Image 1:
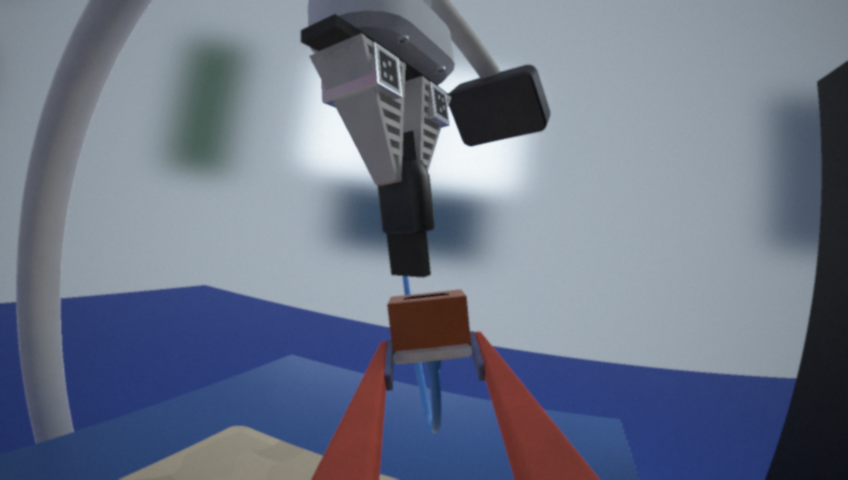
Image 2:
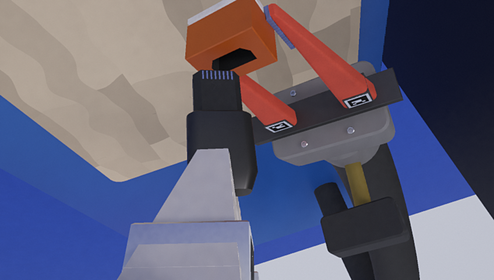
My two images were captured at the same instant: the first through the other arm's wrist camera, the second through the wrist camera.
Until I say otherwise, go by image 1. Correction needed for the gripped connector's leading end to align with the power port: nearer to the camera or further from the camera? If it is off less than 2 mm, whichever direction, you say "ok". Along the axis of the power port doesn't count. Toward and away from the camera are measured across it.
nearer

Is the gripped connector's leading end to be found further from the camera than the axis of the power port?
yes

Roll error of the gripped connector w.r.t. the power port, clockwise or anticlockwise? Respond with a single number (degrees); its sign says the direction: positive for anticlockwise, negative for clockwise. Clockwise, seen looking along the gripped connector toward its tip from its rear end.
-41

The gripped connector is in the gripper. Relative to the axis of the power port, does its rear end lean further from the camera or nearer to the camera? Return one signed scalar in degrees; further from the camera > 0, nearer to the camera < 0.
-7

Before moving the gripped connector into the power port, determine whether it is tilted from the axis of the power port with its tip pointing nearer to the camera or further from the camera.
further

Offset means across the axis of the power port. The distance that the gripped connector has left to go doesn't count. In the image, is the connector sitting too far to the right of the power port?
No

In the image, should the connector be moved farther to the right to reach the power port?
Yes
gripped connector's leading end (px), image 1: (413, 274)
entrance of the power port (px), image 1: (426, 296)
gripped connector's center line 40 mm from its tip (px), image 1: (402, 174)
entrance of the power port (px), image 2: (231, 60)
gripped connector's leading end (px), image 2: (216, 76)
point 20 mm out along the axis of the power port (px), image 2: (232, 102)
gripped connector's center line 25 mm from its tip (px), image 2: (220, 137)
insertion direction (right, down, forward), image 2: [-0.03, -0.86, 0.50]
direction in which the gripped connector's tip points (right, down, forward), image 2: [-0.09, -0.91, 0.41]
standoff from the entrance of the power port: 0.87 cm
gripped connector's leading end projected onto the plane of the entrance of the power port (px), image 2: (216, 58)
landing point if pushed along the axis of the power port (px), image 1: (415, 295)
